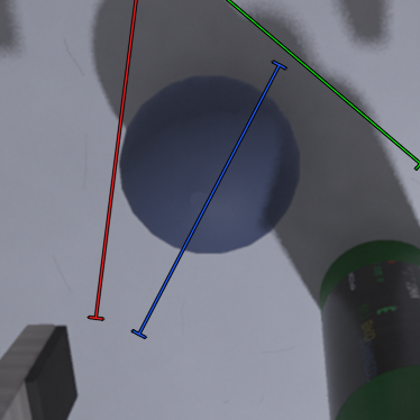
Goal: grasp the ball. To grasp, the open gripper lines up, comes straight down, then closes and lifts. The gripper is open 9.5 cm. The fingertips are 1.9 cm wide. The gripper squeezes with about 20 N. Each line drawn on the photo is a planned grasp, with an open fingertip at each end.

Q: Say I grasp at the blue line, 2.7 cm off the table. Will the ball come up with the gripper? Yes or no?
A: Yes
